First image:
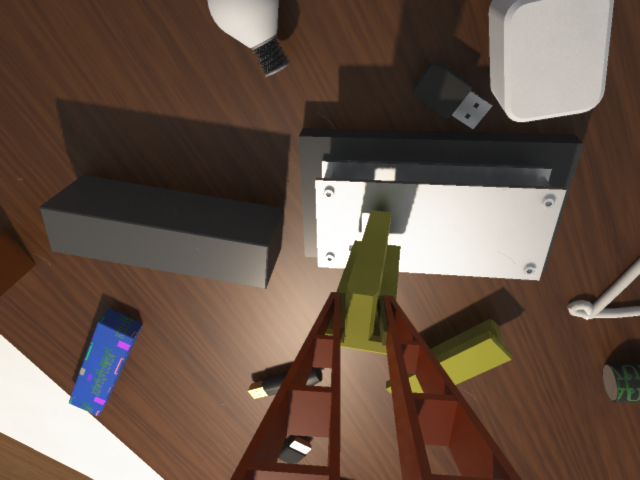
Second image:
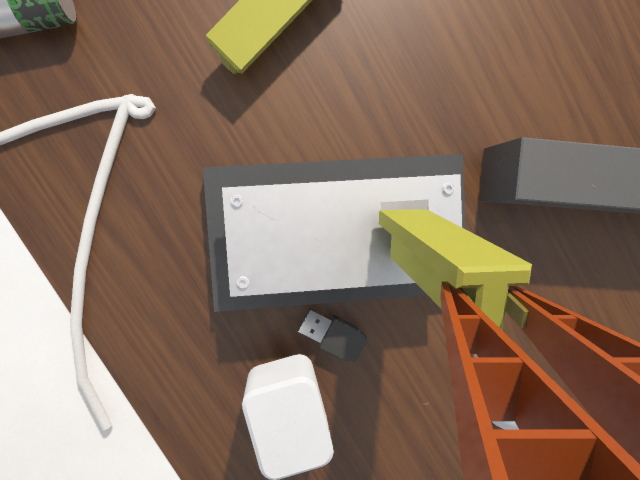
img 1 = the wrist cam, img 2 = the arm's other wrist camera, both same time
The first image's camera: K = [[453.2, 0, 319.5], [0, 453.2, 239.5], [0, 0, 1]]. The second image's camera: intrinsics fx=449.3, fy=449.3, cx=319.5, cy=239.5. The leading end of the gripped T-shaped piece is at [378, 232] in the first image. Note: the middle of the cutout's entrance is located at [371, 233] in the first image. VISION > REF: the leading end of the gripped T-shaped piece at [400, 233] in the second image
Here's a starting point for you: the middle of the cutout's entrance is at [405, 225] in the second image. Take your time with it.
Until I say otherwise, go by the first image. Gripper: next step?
Swing the gripped T-shaped piece's back end 3 degrees right and 11 degrees away from the camera, pivoting on its tip. Turn it 3 degrees counterclockwise, as seen from its back end. Move the gripped T-shaped piece 3.0 mm left and 2.9 mm away from the camera. Then push it straight in.
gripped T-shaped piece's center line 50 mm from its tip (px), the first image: [366, 286]
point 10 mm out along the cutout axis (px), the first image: [370, 246]
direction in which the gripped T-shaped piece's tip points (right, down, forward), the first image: [0.20, -0.36, 0.91]
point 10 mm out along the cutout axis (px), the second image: [412, 226]
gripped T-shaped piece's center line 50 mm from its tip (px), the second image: [455, 274]
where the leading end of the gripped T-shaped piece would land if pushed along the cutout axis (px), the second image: [398, 232]
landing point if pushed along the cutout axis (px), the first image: [379, 228]
